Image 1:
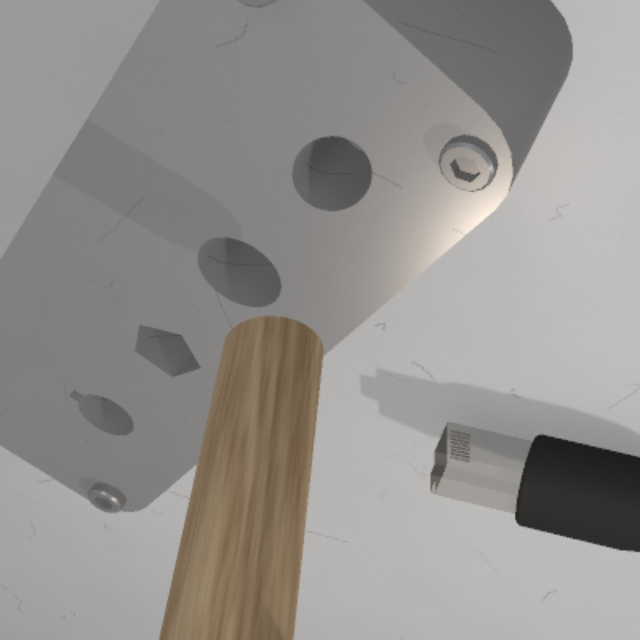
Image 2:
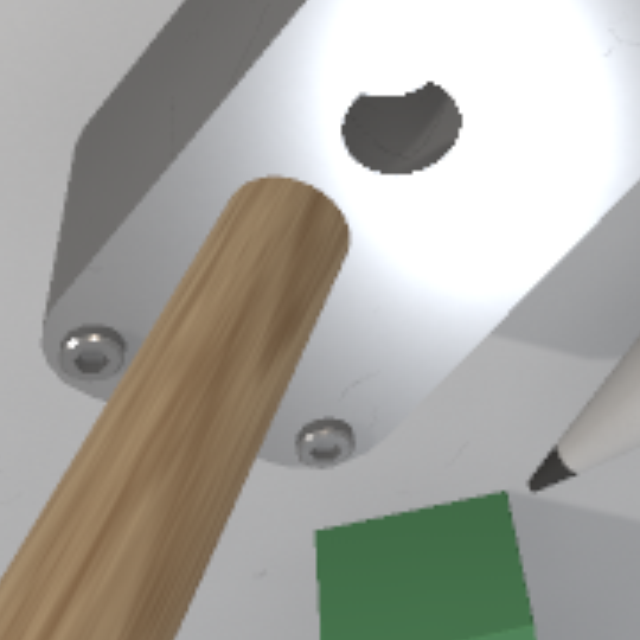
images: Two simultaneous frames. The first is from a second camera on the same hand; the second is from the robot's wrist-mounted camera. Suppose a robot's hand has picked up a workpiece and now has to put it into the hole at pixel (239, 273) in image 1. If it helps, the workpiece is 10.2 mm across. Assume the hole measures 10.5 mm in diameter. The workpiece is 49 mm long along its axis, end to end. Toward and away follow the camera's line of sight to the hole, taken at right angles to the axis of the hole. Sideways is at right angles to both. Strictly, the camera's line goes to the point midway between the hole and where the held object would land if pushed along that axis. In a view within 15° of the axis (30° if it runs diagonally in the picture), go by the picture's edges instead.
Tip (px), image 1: (274, 349)
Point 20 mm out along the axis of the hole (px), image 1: (138, 395)
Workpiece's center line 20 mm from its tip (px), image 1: (248, 511)
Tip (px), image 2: (287, 228)
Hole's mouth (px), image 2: (402, 127)
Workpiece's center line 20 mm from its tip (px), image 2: (187, 421)
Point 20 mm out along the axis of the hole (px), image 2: (430, 287)
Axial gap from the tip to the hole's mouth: 11.0 mm
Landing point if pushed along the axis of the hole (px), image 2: (284, 144)
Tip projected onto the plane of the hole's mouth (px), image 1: (319, 285)

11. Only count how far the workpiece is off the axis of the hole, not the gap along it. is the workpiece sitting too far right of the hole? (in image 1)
yes

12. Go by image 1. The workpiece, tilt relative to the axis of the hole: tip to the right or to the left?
Left

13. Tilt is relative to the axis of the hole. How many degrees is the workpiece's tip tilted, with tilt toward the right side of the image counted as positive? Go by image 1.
-18°

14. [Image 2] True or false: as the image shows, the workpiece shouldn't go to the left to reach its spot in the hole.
True

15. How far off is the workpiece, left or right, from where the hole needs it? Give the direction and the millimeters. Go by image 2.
10.2 mm left
